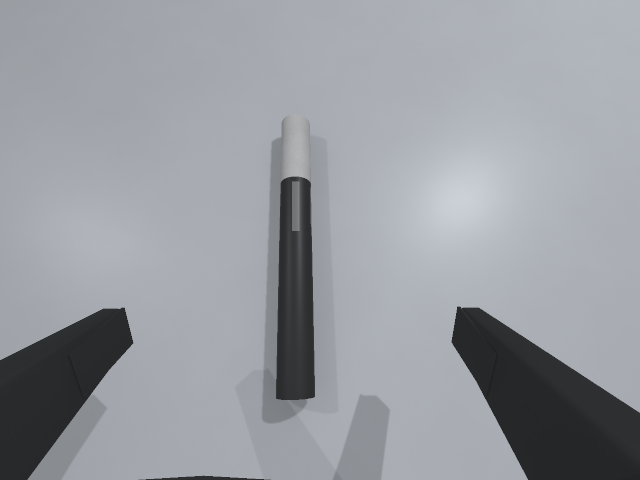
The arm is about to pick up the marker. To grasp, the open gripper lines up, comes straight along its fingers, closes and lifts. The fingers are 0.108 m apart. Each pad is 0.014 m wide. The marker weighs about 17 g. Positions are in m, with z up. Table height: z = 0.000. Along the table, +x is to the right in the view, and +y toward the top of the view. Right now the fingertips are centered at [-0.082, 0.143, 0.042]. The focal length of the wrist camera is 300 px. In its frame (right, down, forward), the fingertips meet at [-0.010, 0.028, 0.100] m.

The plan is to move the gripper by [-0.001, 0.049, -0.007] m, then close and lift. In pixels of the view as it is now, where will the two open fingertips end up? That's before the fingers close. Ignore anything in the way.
[164, 205] and [425, 204]

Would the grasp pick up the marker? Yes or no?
No

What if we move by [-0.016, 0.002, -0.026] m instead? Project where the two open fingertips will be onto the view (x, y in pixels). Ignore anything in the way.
[129, 326] and [387, 325]
